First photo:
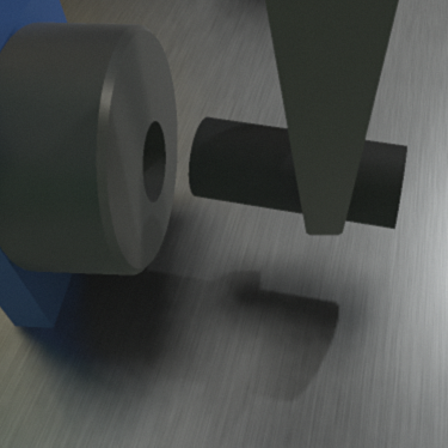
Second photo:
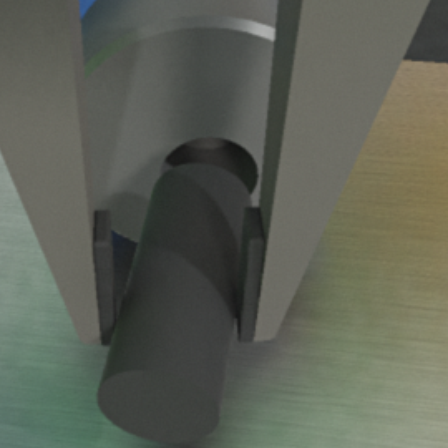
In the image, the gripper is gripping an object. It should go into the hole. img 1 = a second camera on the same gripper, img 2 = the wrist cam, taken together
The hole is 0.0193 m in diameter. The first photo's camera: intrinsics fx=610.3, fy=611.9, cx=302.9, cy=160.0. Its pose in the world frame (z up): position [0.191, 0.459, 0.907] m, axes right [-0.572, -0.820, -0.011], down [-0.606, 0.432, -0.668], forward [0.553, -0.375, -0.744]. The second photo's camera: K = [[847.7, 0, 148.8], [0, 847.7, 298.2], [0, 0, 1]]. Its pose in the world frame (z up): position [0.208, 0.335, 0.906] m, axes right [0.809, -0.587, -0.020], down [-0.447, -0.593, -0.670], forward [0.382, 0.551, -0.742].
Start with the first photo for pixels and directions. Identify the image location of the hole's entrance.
x=155, y=161

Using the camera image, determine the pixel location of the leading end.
x=202, y=156

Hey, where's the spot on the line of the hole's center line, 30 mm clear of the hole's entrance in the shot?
x=281, y=165

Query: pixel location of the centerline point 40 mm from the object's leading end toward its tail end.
x=376, y=183

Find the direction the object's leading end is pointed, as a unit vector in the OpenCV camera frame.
[-0.98, -0.15, 0.13]

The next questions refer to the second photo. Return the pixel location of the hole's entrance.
x=208, y=177

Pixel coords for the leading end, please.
x=201, y=202

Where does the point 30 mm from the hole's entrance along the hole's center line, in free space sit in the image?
x=212, y=290

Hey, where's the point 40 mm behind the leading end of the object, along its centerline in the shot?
x=164, y=378

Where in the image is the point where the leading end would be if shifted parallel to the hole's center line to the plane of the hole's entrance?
x=200, y=160

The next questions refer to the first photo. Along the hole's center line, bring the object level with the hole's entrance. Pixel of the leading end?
x=150, y=155

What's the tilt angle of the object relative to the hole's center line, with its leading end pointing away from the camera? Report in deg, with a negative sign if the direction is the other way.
5

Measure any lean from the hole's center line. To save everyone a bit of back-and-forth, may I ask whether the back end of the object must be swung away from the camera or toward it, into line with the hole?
Away

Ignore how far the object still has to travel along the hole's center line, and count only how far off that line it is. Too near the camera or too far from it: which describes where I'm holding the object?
Too near the camera.

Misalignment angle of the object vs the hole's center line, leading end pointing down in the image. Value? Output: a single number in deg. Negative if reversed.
-7

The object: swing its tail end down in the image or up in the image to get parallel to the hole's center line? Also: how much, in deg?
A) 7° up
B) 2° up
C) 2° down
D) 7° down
A

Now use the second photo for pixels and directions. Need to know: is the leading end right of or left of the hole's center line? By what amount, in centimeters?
Left, 0.15 cm

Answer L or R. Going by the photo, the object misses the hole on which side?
L

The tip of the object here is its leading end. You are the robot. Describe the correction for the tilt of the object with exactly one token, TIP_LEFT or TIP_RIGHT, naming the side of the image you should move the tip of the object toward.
TIP_LEFT

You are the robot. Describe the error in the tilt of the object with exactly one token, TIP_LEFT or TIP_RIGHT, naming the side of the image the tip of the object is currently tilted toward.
TIP_RIGHT
